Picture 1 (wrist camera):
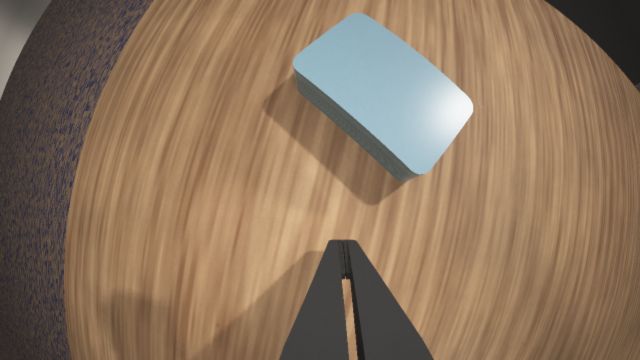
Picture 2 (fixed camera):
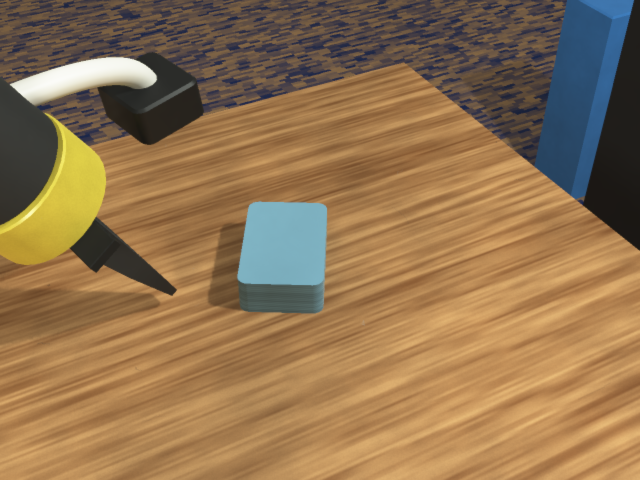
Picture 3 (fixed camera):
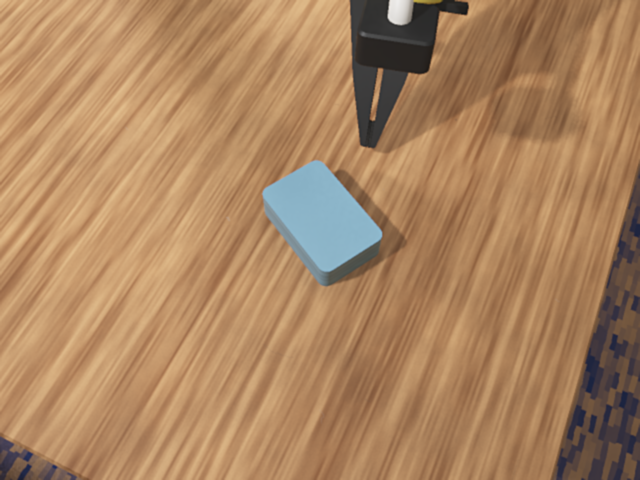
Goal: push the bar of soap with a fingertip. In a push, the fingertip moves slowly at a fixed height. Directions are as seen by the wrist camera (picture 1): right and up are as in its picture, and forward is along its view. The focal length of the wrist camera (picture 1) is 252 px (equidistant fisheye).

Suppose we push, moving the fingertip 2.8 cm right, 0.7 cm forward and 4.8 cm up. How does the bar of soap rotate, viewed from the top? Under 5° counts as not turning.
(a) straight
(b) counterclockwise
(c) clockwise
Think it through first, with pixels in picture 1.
The push goes from (342, 242) to (399, 138).
In picture 1, it goes mostly up.
The center of mass is at (383, 92).
The push's line passes right of the center of mass.
Pushing up, right of the center of mass, turns it counterclockwise.
Answer: b

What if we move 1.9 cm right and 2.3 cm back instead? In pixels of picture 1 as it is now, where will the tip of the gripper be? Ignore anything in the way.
(397, 255)
